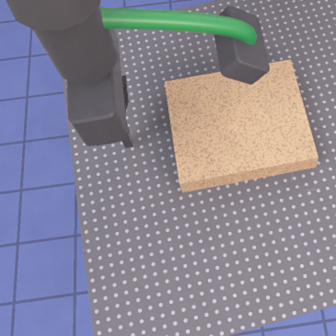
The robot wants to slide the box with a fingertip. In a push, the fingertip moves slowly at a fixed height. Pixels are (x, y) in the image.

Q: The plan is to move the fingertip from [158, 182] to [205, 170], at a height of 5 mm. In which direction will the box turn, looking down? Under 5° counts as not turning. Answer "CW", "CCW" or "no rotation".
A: CCW
